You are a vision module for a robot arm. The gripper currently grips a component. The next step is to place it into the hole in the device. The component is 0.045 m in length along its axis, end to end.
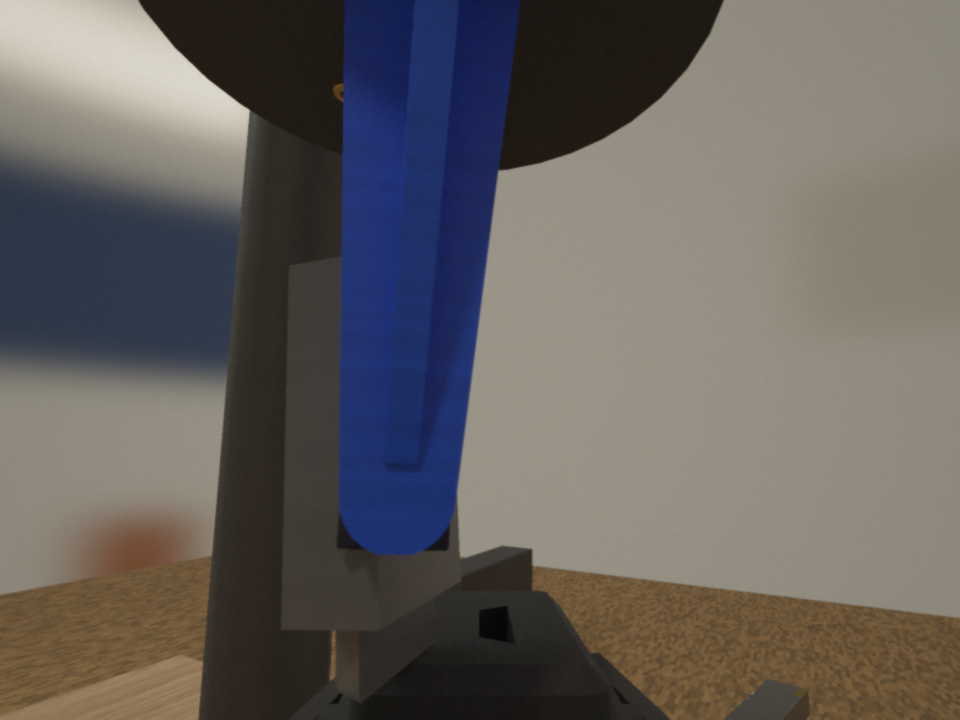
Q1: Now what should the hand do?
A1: Swing the component's back end 3° to the right, pivoting on its tip. Turn it 15° anticlockwise, as seen from its back end. Shift the component 14 mm to the right and 21 mm away from the viewer. Then slide it straight in.
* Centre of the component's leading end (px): (387, 668)
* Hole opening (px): (495, 622)
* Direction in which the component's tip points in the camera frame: [0.05, 0.97, -0.22]
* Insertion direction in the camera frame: [0.00, 0.98, -0.21]
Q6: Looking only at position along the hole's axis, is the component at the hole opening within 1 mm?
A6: Yes
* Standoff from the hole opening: 0 mm
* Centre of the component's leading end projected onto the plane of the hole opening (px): (387, 670)
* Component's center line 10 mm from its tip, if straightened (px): (390, 574)
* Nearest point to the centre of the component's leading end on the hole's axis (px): (495, 620)
